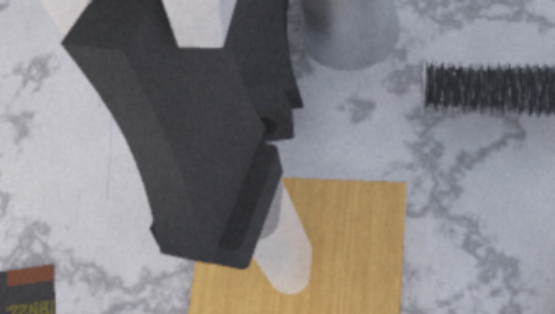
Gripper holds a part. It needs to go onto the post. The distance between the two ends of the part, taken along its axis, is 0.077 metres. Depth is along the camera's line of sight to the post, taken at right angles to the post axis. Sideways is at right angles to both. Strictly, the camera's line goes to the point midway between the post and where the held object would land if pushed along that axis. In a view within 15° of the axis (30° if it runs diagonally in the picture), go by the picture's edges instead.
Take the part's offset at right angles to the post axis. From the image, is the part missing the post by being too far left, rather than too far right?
Yes
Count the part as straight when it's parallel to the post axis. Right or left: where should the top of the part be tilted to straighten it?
left
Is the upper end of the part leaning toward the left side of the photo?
No
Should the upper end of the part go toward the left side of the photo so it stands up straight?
Yes
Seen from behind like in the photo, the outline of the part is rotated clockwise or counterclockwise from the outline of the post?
clockwise
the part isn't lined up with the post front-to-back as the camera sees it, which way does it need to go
back, away from the camera
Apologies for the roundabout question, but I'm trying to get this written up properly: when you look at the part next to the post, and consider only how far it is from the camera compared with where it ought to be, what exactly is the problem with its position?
It's too close to the camera
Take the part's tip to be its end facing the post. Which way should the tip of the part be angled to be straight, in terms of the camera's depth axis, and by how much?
Away from the camera, 11°
